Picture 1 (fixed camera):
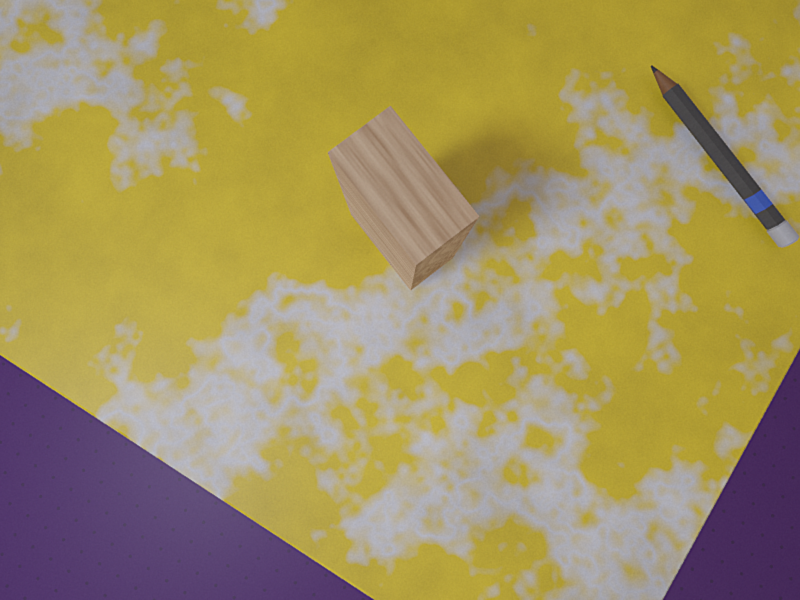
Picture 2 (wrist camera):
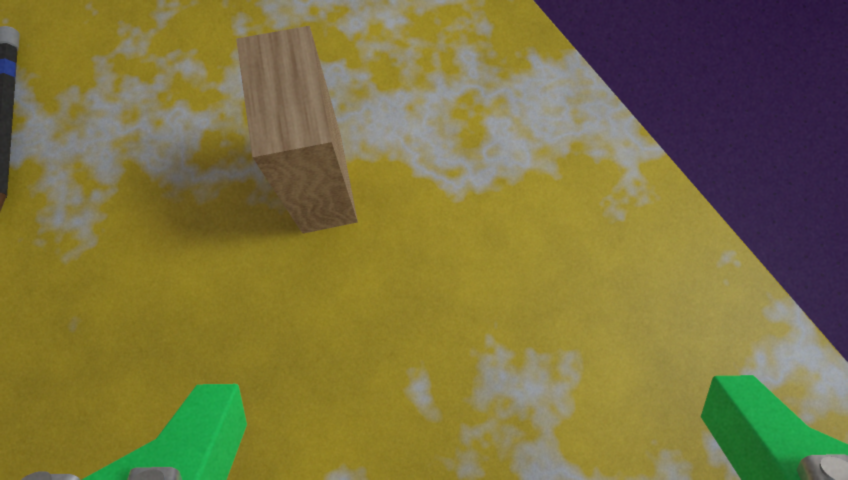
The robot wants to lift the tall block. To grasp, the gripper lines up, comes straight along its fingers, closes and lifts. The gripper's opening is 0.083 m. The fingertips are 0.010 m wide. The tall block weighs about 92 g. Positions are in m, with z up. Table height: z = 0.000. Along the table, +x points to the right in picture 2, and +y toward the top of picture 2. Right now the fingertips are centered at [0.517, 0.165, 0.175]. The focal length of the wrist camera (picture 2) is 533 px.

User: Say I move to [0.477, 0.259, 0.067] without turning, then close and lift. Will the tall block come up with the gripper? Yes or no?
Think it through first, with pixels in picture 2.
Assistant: Open fingertips: [250, 175] and [446, 172]
Their height above the table: 0.067 m
Way in: clear.
The fingers overlap it by 0.009 m from their tips.
They only catch its edge, so the first finger pushes it aside.
Answer: No
